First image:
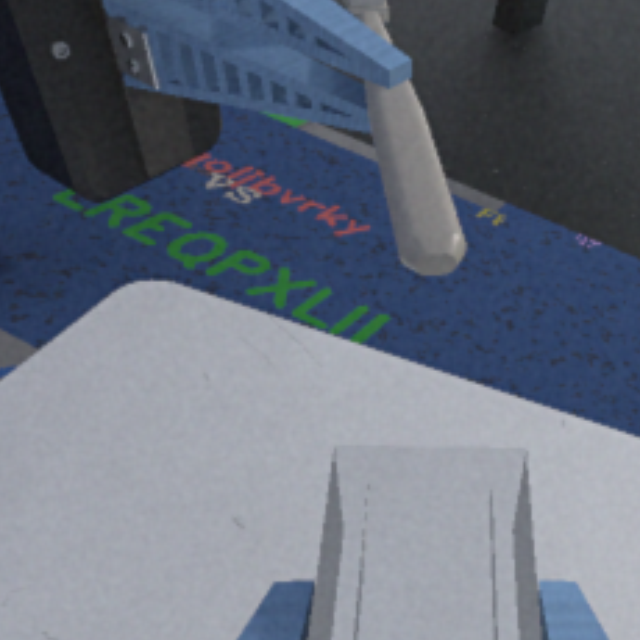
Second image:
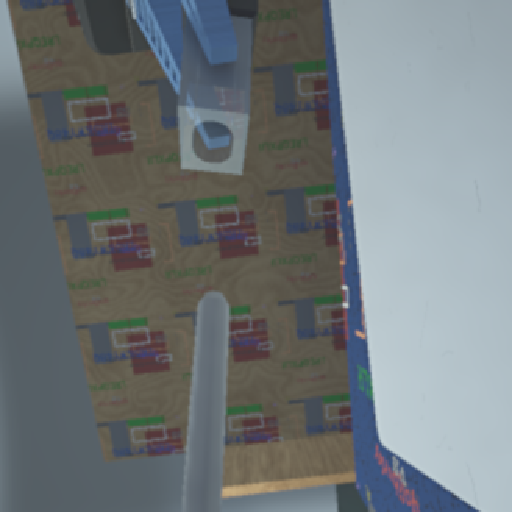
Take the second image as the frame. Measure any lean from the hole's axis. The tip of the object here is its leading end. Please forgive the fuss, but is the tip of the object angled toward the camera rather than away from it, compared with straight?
No

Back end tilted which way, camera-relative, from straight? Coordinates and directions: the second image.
Toward the camera.

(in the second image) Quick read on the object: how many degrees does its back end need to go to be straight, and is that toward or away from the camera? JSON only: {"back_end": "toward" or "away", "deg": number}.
{"back_end": "away", "deg": 11}

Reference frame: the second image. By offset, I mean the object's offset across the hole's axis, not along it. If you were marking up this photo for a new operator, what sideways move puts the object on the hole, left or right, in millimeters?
Left, 3 mm

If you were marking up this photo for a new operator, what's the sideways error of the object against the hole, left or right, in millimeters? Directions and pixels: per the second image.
Right, 3 mm

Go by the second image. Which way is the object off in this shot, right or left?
It's off to the right.
